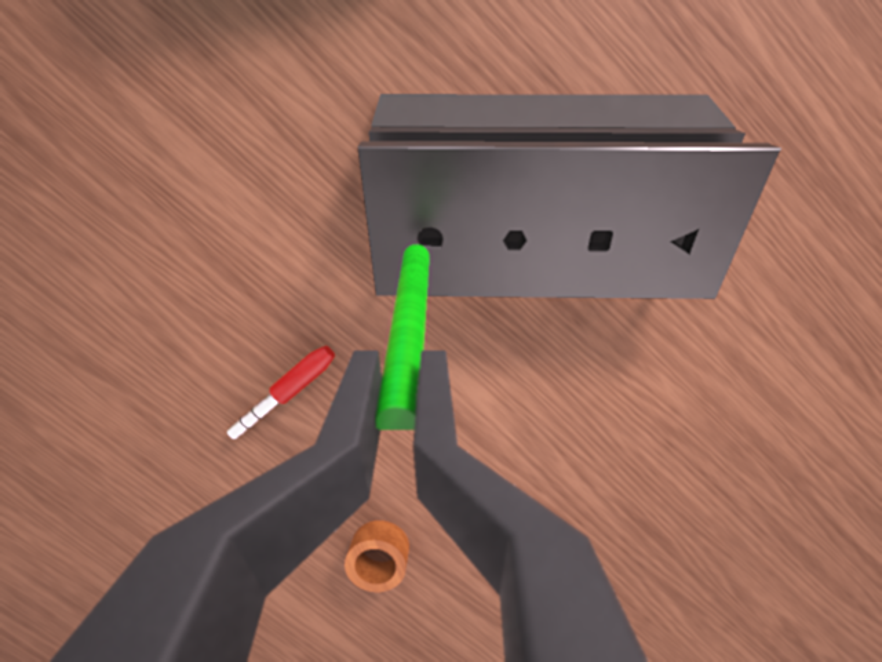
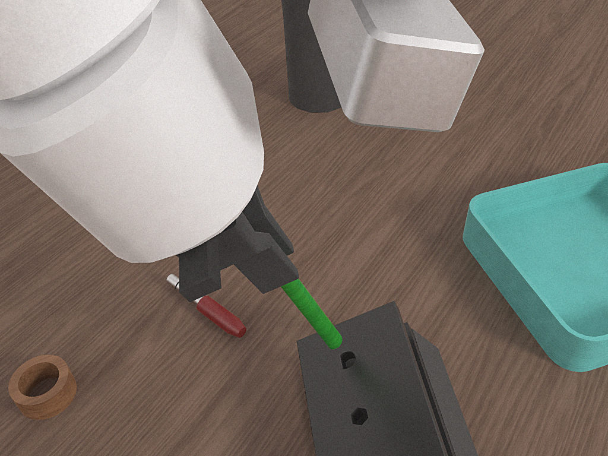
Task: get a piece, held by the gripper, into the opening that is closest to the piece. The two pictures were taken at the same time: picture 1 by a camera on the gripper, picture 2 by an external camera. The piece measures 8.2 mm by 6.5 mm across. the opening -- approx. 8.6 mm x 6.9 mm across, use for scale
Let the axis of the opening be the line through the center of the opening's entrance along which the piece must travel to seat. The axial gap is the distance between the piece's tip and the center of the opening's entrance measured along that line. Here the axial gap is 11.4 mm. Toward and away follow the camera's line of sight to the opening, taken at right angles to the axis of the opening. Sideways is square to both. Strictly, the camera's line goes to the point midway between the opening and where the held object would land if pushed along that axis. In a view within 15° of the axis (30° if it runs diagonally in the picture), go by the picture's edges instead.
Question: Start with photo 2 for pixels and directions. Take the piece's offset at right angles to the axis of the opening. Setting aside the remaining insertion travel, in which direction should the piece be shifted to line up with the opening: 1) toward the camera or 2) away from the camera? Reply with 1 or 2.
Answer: 1
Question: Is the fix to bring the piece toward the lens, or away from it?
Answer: Toward the lens, 4 mm.
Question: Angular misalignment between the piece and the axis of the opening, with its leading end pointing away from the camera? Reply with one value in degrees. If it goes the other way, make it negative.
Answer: 2
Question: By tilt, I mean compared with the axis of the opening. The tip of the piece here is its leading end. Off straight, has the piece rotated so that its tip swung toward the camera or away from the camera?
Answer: Away from the camera
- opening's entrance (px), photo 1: [430, 239]
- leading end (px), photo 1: [416, 256]
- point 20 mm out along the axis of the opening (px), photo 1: [426, 268]
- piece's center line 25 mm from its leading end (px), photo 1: [411, 295]
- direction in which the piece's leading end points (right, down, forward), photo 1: [-0.01, -0.58, 0.81]
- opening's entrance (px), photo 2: [346, 359]
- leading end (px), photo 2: [334, 341]
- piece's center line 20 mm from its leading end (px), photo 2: [317, 319]
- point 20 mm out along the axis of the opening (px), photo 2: [328, 338]
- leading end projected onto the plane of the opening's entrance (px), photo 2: [343, 353]
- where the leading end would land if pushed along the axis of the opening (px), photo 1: [419, 241]
